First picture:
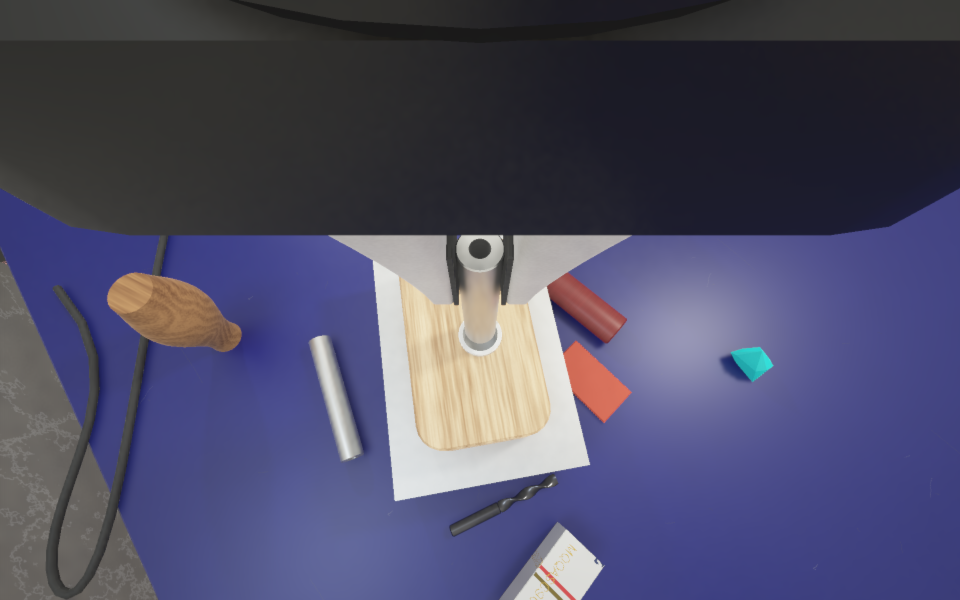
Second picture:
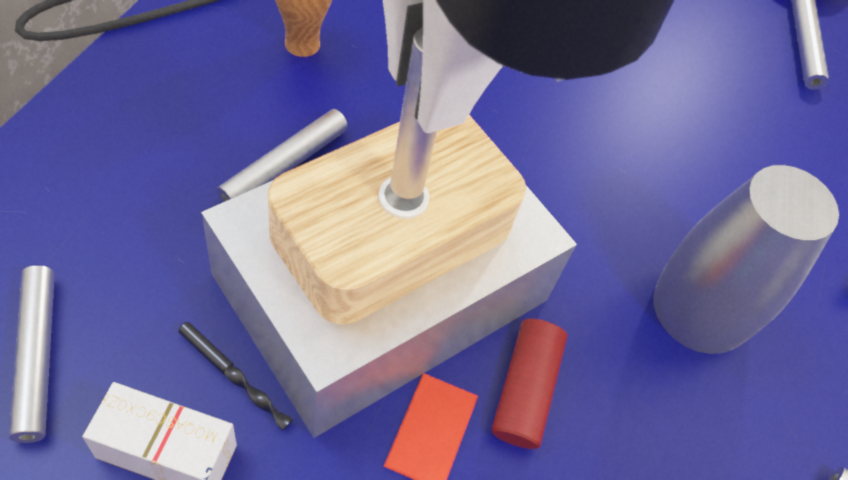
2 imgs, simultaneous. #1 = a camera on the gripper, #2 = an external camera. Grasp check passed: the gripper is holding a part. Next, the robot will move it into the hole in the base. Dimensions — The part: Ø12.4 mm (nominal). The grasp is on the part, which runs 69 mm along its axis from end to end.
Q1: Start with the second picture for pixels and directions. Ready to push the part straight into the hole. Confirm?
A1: Yes. It's lined up and straight, so push it straight in.
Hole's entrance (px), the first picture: (480, 333)
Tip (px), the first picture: (480, 328)
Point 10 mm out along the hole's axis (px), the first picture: (480, 326)
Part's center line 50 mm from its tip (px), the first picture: (480, 279)
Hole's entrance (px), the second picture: (404, 194)
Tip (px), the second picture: (407, 184)
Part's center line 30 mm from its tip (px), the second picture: (418, 129)
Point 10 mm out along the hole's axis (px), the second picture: (407, 178)
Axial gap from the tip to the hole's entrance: 6.1 mm
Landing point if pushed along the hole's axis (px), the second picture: (405, 194)
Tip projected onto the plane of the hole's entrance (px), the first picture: (480, 332)
